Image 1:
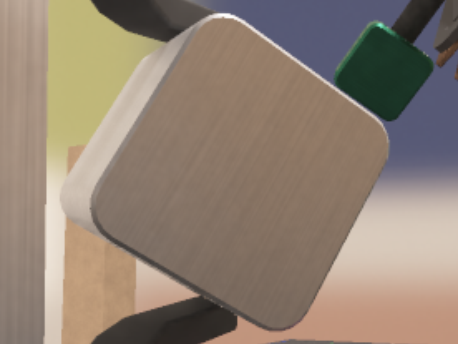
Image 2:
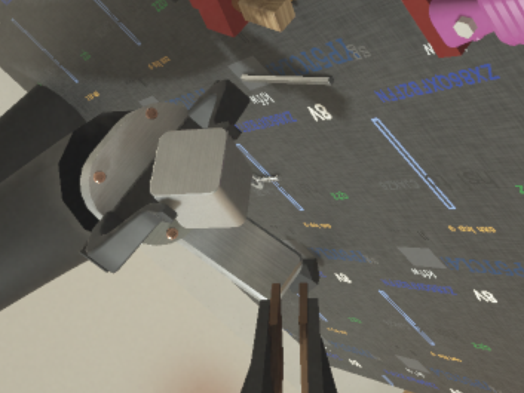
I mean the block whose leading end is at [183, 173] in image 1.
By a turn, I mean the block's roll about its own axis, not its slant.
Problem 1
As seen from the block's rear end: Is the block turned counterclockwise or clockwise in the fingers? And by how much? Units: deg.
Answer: 31 degrees clockwise

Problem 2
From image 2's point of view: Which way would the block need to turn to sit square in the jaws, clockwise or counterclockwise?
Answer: clockwise

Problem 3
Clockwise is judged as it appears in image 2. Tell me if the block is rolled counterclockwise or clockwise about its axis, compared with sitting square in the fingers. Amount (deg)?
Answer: 31 degrees counterclockwise

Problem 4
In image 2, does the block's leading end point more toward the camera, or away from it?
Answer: toward

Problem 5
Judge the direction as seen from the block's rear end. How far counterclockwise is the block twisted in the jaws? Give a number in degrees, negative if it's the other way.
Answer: -31
